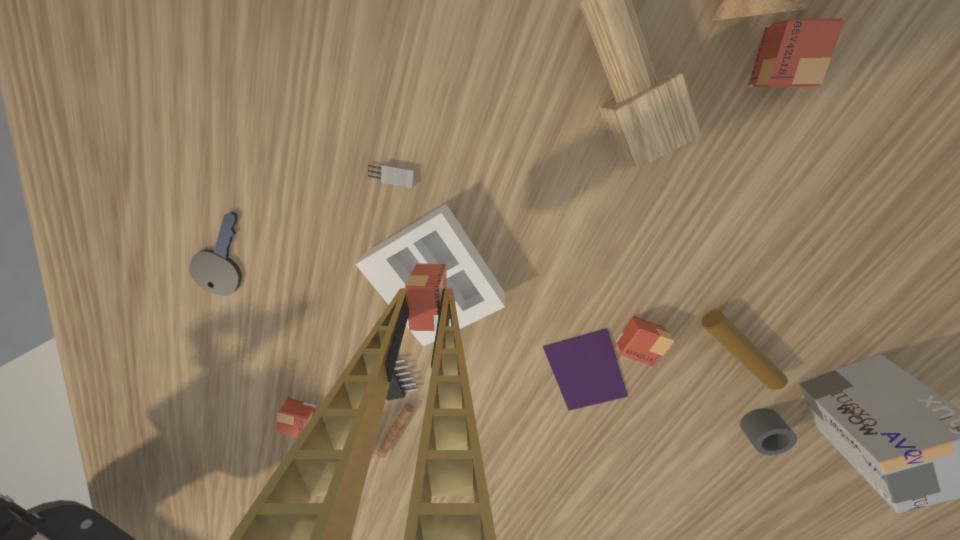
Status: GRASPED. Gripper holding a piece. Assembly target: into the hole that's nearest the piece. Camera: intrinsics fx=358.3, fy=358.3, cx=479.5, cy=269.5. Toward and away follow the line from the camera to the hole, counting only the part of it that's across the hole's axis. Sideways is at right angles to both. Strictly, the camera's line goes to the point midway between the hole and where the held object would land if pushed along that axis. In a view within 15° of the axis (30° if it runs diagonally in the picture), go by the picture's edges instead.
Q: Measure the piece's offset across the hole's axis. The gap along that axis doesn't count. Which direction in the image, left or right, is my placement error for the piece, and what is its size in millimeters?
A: Right, 3.5 mm
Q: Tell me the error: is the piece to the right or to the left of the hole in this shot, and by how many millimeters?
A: To the right, 3.5 millimeters
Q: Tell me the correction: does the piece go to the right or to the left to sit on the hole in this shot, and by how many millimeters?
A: To the left, 3.5 millimeters
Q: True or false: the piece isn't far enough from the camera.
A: False
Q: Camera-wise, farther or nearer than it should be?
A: Farther
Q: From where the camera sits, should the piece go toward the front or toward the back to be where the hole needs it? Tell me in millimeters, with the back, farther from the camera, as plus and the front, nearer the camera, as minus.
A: -2.1 mm
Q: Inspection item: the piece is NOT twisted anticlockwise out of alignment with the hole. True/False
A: True
